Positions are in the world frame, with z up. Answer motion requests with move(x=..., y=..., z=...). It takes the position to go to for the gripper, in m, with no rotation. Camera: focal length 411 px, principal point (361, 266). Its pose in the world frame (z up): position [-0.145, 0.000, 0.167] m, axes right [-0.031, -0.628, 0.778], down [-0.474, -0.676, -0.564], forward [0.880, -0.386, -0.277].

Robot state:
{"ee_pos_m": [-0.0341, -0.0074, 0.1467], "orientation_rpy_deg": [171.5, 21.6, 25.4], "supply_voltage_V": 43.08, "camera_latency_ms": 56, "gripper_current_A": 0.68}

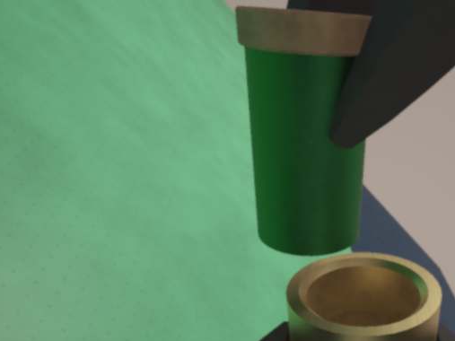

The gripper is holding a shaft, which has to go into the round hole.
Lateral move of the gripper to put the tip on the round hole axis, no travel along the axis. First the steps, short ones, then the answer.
Now at [-0.0341, -0.0074, 0.1467]
Move by [-0.0146, -0.0104, 0.0122]
x: -0.0341 - 0.0146 = -0.0487
y: -0.0074 - 0.0104 = -0.0178
z: 0.1467 + 0.0122 = 0.1589
Final answer: move(x=-0.0487, y=-0.0178, z=0.1589)
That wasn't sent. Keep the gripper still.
move(x=-0.0341, y=-0.0074, z=0.1467)
